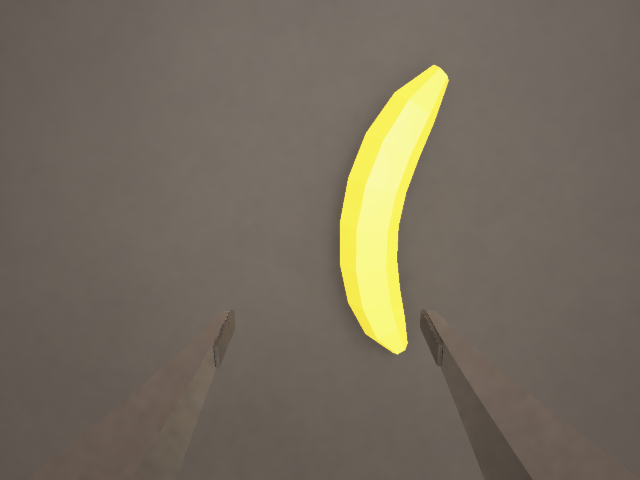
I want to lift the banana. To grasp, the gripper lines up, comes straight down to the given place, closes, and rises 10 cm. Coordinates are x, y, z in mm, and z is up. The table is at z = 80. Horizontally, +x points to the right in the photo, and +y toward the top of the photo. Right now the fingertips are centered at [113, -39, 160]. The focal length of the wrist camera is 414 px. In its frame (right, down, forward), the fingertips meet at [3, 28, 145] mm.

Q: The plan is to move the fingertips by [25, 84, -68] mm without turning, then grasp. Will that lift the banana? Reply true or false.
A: false
